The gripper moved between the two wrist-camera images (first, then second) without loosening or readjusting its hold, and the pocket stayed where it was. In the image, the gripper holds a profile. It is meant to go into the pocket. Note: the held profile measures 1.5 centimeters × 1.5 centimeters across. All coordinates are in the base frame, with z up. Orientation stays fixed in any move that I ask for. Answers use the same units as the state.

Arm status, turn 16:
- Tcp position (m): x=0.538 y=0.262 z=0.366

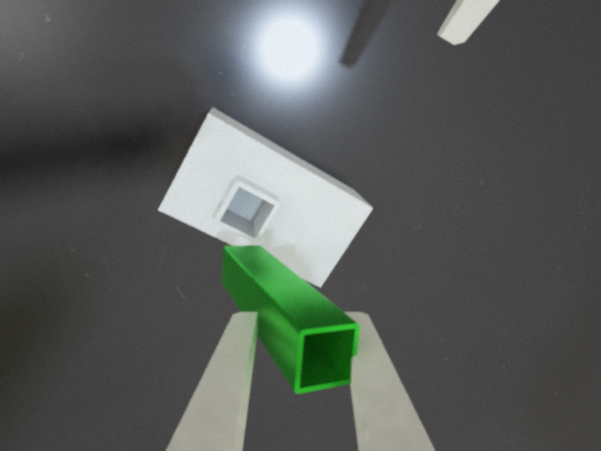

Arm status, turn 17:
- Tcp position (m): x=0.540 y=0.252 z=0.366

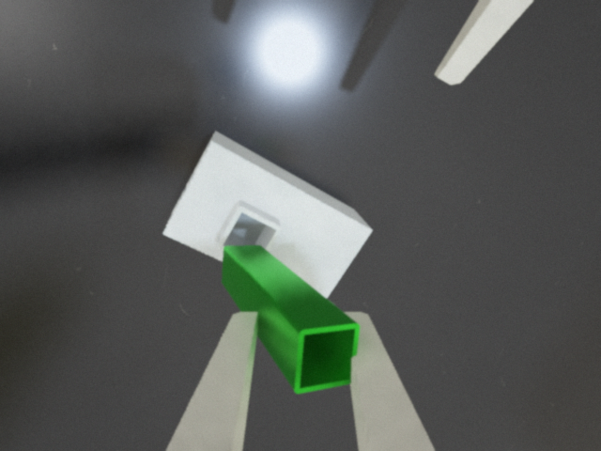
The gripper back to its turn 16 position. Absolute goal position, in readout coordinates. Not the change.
x=0.538 y=0.262 z=0.366

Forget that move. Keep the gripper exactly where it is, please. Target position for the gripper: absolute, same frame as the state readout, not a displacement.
x=0.540 y=0.252 z=0.366
